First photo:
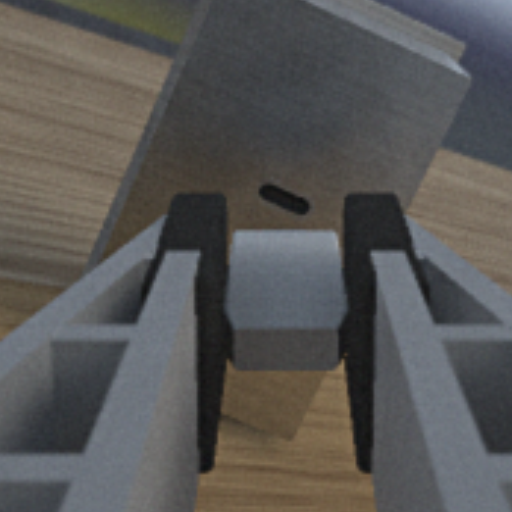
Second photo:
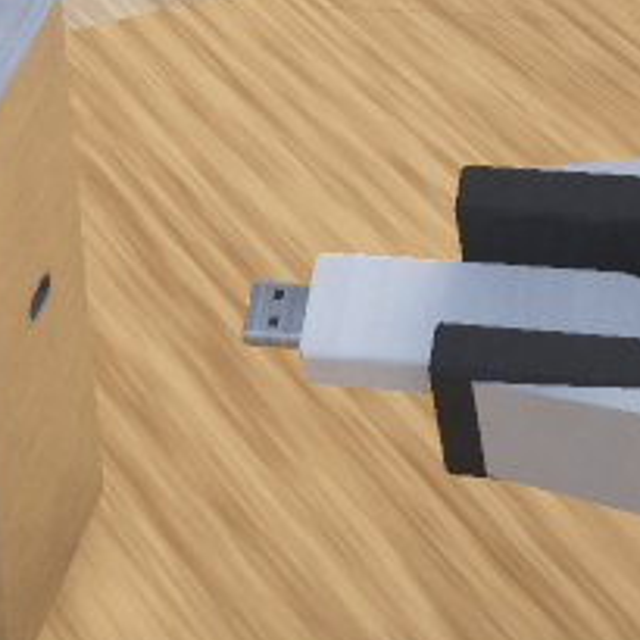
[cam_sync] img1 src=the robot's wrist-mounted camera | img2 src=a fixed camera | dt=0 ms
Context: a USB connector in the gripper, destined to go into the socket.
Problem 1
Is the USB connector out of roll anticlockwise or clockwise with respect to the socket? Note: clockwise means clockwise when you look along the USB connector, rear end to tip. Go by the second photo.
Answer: Anticlockwise

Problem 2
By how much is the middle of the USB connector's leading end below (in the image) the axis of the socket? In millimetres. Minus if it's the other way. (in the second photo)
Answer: 0.0
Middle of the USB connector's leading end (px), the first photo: (284, 238)
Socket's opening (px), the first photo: (284, 199)
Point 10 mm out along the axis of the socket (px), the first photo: (284, 214)
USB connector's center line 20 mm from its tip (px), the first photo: (285, 278)
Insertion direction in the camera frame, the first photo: [0.00, -0.29, 0.96]
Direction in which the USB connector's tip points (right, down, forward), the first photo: [0.00, -0.29, 0.96]
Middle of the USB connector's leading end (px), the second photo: (248, 312)
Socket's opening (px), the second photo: (39, 297)
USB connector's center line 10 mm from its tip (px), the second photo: (337, 319)
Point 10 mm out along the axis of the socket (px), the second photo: (125, 303)
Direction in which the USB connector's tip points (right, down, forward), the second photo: [-0.94, -0.03, 0.34]
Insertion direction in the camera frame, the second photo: [-0.94, -0.03, 0.34]
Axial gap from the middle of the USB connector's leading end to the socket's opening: 24.0 mm
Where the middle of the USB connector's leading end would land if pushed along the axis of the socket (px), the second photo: (39, 297)
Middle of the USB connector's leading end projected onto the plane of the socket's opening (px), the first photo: (284, 199)
